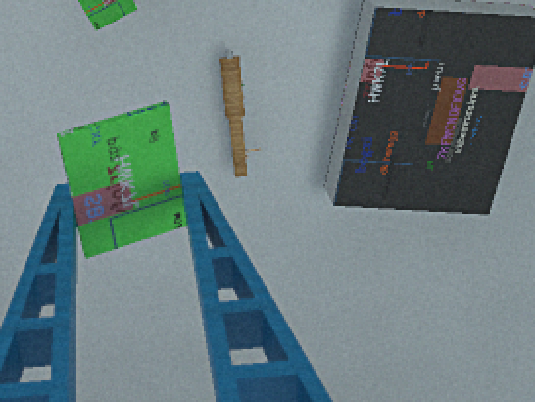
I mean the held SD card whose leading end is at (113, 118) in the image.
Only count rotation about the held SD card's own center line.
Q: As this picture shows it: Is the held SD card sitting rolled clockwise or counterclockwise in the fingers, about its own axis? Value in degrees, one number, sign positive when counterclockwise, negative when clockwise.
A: 16

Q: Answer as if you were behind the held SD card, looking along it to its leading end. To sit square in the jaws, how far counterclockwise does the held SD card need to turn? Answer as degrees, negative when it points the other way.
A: 16

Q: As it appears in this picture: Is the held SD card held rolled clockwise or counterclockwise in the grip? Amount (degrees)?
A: 16° counterclockwise

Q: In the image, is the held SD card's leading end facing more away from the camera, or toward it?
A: toward
